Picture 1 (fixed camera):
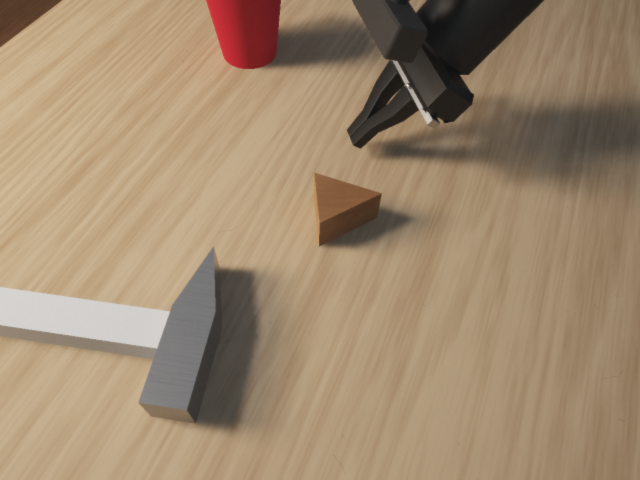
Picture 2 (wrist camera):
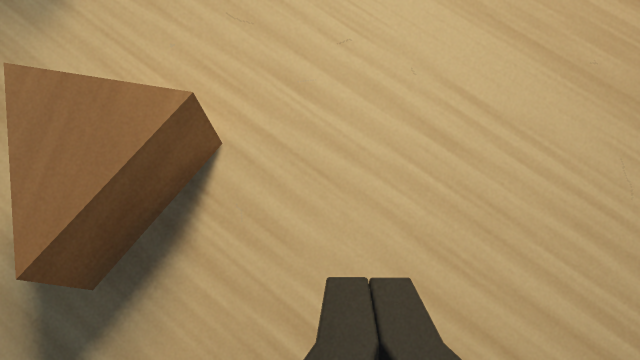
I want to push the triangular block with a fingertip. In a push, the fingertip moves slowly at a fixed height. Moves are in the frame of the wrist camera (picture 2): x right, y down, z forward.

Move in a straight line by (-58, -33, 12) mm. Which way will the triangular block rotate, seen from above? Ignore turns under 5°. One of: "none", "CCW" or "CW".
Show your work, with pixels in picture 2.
The push goes from (368, 295) to (141, 157).
In picture 2, it goes mostly left.
The center of mass is at (105, 161).
The push's line passes above the center of mass.
Pushing left, above the center of mass, turns it counterclockwise.
Answer: CCW
